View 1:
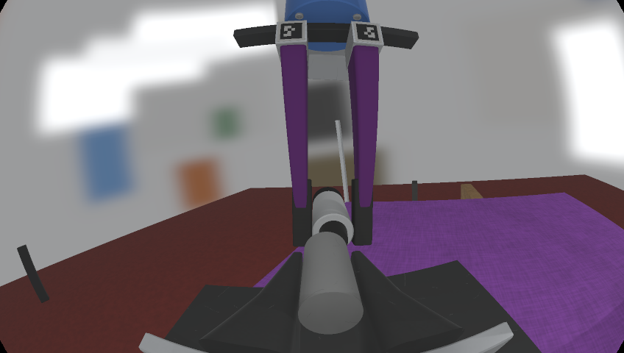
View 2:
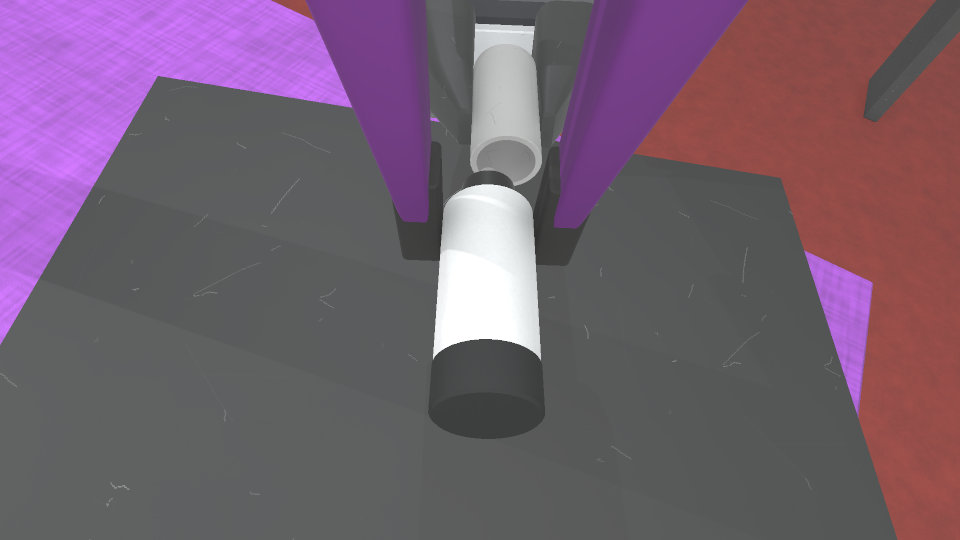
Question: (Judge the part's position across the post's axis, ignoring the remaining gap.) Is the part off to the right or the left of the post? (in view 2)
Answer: It's off to the right.
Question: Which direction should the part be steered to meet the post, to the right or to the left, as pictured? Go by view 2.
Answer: It should be steered to the left.
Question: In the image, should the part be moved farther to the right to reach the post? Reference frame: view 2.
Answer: No
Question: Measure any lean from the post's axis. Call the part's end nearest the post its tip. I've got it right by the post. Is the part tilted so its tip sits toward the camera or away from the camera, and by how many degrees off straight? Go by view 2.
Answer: Tip away from the camera, 2°
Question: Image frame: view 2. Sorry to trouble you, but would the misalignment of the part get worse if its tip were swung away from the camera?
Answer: Yes
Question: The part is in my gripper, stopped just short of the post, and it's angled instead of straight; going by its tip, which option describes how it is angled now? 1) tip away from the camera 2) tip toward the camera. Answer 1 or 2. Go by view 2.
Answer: 1
